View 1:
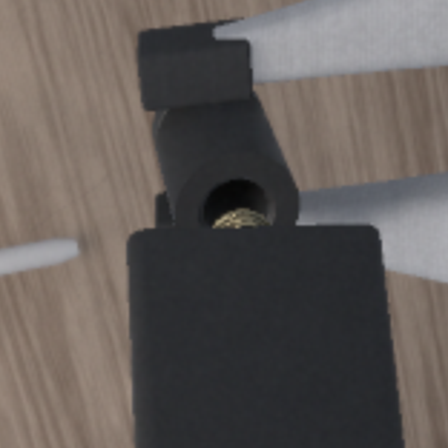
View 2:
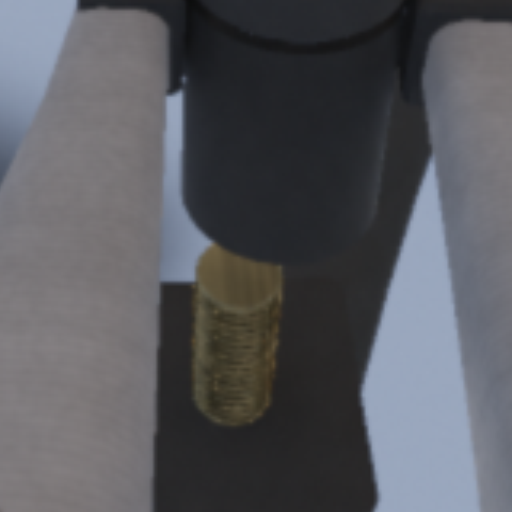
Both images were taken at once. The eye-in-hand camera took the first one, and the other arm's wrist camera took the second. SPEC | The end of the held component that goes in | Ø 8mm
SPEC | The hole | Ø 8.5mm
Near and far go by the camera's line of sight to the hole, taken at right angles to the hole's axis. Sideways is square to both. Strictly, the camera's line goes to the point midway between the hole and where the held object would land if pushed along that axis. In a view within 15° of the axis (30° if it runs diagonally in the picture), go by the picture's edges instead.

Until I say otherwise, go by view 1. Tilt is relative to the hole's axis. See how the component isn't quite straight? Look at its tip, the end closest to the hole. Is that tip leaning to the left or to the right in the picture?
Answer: Right
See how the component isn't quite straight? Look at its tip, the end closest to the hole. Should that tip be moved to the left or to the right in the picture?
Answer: Left
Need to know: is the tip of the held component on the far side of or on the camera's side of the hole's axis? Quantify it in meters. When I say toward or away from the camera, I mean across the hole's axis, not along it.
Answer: 0.0029 m to the camera's side
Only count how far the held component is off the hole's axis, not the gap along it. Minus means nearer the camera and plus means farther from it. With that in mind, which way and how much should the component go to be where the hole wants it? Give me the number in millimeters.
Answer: +2.9 mm
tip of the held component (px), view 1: (241, 238)
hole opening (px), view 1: (237, 212)
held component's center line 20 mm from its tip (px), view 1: (248, 330)
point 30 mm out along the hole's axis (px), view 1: (279, 338)
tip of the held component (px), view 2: (239, 271)
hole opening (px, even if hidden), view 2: (278, 189)
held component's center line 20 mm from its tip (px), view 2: (231, 387)
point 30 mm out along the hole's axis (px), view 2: (260, 410)
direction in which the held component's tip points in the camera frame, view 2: [-0.03, -0.74, -0.67]
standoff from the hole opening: 0.0116 m
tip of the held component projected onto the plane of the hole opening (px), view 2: (244, 178)
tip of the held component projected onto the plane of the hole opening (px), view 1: (226, 194)
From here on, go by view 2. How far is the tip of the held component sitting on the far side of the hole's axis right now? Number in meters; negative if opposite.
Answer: 0.0009
